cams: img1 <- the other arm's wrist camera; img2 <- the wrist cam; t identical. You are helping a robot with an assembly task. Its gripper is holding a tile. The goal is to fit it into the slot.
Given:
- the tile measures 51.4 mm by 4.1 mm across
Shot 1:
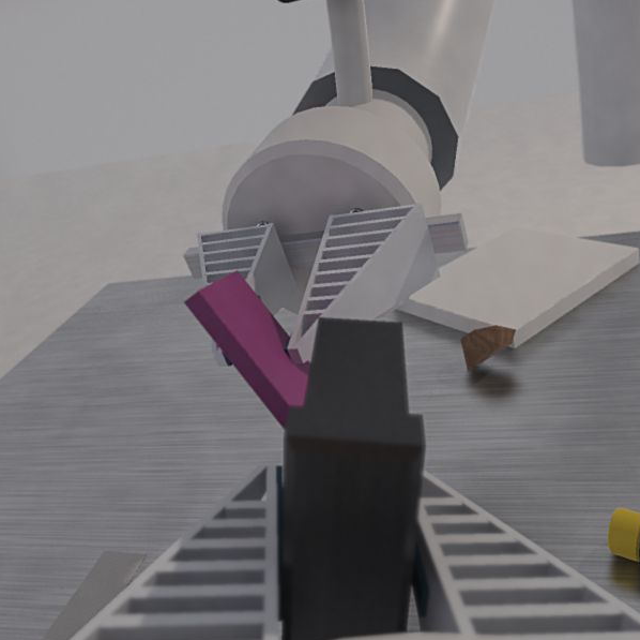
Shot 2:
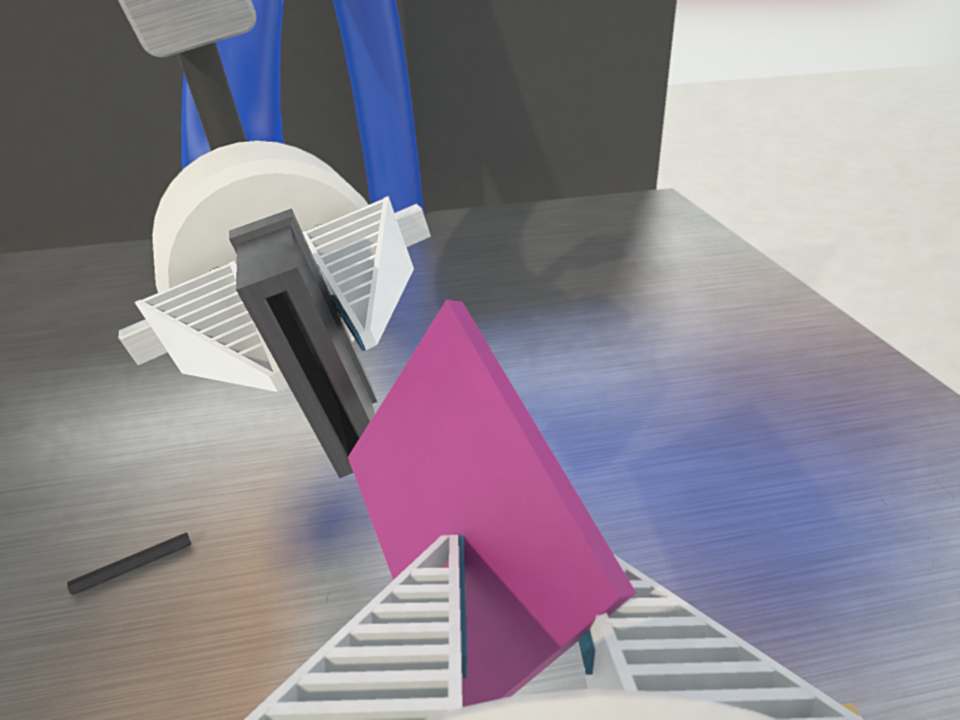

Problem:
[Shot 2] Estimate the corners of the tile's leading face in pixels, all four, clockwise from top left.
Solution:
(446, 299), (462, 301), (362, 456), (347, 456)
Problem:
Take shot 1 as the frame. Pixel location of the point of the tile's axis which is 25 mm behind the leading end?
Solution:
(275, 368)
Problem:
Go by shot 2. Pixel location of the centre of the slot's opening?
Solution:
(320, 384)
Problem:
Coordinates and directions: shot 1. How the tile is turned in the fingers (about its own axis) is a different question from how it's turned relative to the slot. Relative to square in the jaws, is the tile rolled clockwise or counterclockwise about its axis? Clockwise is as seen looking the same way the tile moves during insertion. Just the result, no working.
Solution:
Clockwise
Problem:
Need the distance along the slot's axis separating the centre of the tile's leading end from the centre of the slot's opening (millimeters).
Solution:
18
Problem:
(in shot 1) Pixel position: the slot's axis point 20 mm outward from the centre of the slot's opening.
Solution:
(355, 406)
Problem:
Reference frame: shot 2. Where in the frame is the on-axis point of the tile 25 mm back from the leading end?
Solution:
(442, 476)
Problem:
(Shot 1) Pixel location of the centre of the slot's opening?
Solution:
(351, 468)
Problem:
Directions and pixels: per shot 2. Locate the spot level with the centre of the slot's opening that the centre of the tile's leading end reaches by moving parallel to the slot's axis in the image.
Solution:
(386, 346)
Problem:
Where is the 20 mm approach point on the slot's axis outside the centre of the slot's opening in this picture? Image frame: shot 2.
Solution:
(329, 433)
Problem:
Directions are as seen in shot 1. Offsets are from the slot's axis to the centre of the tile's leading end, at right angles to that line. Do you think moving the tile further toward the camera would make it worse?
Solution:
Yes
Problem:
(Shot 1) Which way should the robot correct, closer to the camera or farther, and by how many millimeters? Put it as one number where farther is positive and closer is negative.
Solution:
+1 mm
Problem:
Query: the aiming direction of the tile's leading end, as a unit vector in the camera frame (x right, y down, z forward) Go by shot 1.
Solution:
[-0.02, 0.04, -1.00]
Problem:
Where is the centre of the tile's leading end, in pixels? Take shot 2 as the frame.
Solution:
(400, 385)
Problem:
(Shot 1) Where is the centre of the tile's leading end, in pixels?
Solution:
(267, 393)
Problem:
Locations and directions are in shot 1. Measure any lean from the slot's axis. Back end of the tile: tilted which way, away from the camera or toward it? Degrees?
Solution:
Away from the camera, 19°
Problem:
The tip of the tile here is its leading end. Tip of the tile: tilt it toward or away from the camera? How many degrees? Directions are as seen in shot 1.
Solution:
Away, 19°
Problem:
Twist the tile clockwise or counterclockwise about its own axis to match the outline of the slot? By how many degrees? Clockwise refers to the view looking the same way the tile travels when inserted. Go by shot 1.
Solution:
40 degrees counterclockwise
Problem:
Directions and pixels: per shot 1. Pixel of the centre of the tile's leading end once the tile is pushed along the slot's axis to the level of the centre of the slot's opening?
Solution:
(253, 446)
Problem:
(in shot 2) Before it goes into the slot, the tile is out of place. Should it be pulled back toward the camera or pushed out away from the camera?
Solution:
Pushed out
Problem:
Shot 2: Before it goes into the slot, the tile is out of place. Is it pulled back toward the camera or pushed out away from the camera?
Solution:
Pulled back
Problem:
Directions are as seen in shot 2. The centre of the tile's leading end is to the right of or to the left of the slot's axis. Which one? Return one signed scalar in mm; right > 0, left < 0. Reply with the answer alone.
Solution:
18
